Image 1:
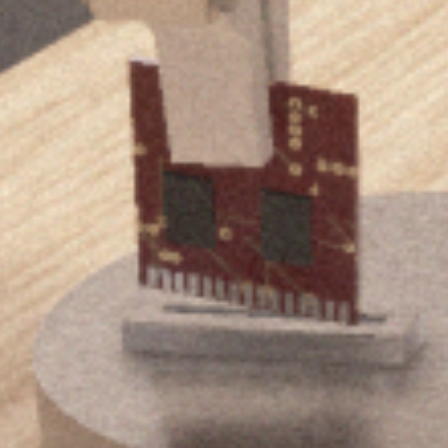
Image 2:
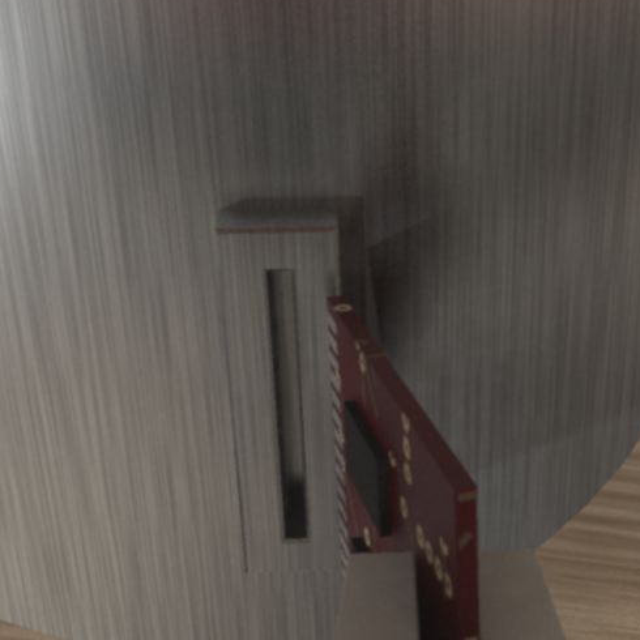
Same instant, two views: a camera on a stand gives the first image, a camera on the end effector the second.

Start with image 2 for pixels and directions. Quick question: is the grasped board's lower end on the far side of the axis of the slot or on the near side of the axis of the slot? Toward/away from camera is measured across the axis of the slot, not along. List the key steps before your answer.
Image 2: leading end at (342, 445), slot at (287, 414)
Image 1: leading end at (249, 303), slot at (273, 313)
Let g be the gap along the axis, d the offset away from image 2's camera, and s the offset to the right in image 2
s ≈ 5.7 mm
In image 2 it looks 2.5 mm out along the axis: 0.57 g + 0.82 d - 0.03 s = 2.5
In image 1 it looks 1.6 mm out along the axis: 0.92 g + 0.17 d - 0.34 s = 1.6
Solving: g = 3.7 mm, d = 0.7 mm
Final answer: Far side
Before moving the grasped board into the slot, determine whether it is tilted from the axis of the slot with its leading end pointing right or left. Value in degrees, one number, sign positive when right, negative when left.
-14
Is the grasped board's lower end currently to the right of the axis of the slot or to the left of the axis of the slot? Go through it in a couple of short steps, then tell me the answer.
Leading end at (342, 445), slot at (287, 414)
Gap along the axis ≈ 3.8 mm
Pushed straight in, it lands at (343, 423)
Its miss has a component of 56.0 px right
Scale that way ≈ 9.8 px/mm
Offset = 56.0 / 9.8 = 5.7 mm
Final answer: Right
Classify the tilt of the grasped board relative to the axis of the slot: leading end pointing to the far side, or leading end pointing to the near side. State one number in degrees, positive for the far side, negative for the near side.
10
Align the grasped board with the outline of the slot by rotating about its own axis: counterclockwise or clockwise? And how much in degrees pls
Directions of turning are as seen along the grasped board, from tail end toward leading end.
0°
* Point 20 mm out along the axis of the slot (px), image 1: (261, 182)
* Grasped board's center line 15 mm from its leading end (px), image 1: (247, 219)
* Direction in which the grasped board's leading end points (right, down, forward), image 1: [-0.07, 0.75, 0.66]
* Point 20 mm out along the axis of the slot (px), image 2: (273, 544)
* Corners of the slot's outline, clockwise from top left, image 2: (265, 272), (290, 272), (306, 540), (284, 541)
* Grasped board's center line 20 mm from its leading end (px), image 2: (396, 549)
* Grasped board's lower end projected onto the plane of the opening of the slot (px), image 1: (252, 328)
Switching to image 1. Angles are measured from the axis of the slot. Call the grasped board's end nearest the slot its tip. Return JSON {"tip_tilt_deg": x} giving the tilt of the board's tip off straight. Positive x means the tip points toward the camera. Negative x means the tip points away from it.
{"tip_tilt_deg": -17}
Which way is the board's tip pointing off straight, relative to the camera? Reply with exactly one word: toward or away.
away
